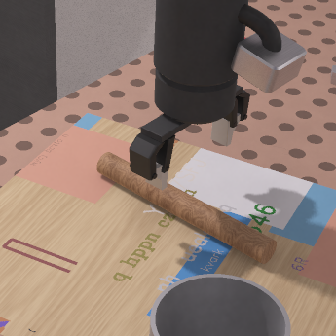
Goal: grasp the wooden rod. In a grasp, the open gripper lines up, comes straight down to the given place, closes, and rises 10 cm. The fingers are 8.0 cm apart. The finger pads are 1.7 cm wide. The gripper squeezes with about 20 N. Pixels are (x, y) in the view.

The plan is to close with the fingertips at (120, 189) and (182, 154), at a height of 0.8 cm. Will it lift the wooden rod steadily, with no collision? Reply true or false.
true
